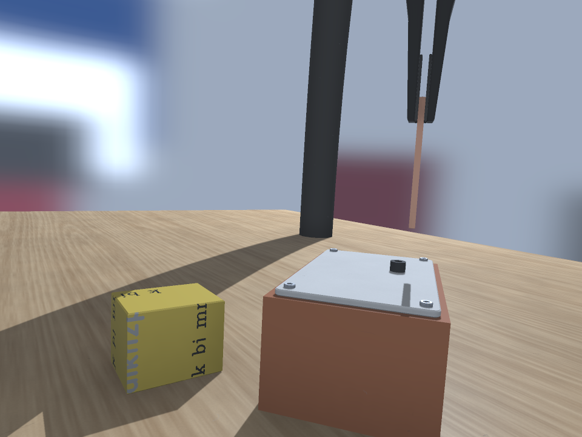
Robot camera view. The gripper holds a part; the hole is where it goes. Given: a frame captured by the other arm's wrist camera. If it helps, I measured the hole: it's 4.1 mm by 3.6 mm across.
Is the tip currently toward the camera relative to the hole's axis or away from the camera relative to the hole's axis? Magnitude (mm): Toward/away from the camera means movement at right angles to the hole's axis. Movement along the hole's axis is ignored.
Unclear from this view: somewhere between 8 mm toward and 4 mm away. I'd look again from closer, or from another side.
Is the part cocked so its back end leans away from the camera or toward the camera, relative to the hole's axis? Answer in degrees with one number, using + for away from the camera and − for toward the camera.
0
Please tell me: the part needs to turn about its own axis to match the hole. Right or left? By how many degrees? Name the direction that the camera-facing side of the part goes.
Hard to tell from this view: probably between 57° left and 7° right. A closer look or another angle would help.
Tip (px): (411, 228)
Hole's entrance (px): (398, 261)
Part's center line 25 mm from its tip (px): (415, 180)
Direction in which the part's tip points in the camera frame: [-0.05, 0.99, 0.11]
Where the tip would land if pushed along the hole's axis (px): (408, 263)
